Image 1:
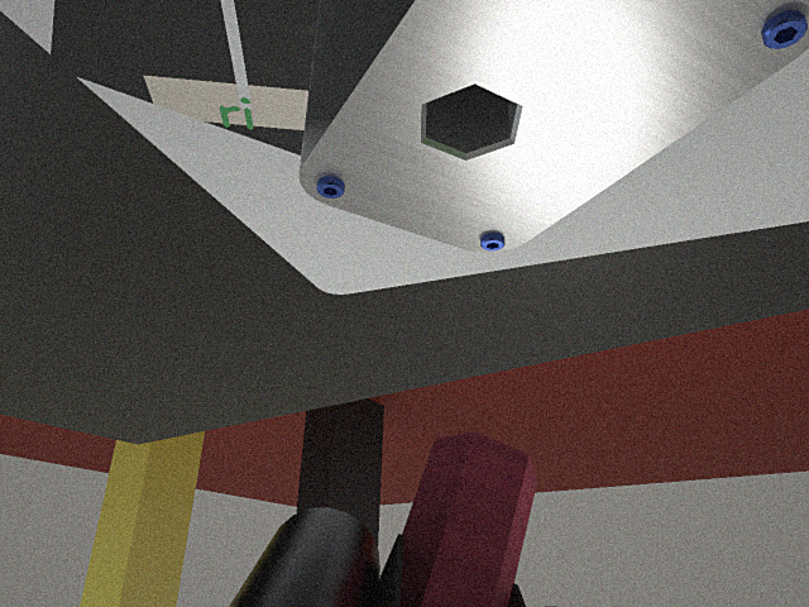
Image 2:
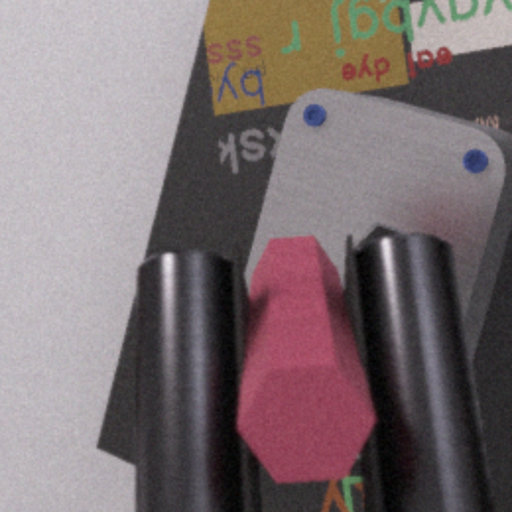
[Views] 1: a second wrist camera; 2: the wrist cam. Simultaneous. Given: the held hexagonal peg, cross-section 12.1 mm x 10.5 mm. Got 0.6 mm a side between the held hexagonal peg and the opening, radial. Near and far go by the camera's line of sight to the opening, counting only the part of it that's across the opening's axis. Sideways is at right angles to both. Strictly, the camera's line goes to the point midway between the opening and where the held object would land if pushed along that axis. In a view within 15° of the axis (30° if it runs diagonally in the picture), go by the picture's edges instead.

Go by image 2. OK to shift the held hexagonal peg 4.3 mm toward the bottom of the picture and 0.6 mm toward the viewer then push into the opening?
No. Tilt the held hexagonal peg's rear end 15.8 degrees toward the top of the picture and 15.0 degrees away from the viewer, pivoting on its tip. Turn it 18.8 degrees clockwise, as seen from its rear end. Then make that move, and push it straight in.
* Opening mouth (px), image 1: (469,125)
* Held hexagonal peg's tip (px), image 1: (486,460)
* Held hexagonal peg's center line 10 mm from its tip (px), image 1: (460,548)
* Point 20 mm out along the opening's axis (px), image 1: (472,256)
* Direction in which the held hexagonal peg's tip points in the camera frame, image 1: [0.33, -0.74, 0.58]
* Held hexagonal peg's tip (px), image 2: (294,273)
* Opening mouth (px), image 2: (385,262)
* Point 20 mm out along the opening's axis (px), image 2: (356,277)
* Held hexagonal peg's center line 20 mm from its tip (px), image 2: (298,320)
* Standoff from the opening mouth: 43.2 mm
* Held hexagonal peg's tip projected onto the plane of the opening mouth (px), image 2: (372,241)
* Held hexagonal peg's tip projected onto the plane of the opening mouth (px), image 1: (478,145)
